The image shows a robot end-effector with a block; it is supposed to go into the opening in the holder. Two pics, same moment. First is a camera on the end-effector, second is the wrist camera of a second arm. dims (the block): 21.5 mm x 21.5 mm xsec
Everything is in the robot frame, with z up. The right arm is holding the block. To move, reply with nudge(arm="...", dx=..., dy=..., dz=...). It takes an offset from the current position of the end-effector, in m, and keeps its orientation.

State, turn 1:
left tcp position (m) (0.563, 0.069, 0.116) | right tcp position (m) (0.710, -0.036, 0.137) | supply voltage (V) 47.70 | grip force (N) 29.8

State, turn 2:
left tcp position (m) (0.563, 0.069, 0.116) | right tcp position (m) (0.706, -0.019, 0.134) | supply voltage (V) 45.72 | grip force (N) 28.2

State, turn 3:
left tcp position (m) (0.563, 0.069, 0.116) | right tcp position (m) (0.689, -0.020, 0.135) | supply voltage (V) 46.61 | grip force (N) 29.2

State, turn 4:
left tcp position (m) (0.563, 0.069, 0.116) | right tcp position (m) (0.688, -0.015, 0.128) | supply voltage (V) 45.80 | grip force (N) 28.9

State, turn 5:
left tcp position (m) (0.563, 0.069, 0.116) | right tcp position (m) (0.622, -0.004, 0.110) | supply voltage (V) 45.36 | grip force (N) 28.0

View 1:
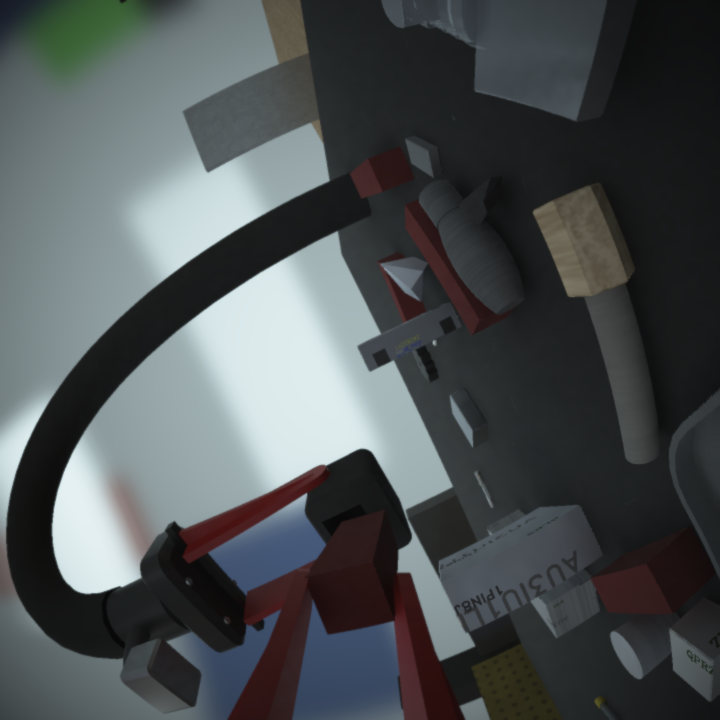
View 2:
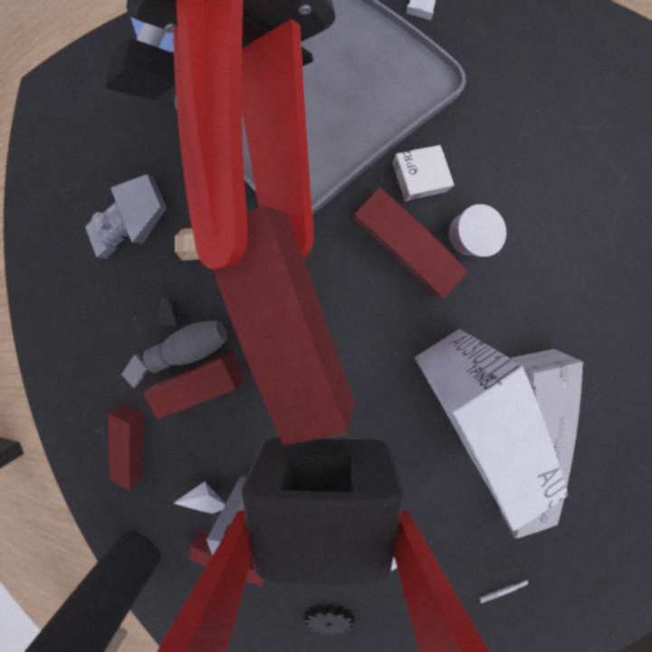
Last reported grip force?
28.0 N
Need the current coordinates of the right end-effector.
(0.622, -0.004, 0.110)
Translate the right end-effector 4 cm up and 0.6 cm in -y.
nudge(arm="right", dx=0.000, dy=-0.006, dz=0.040)
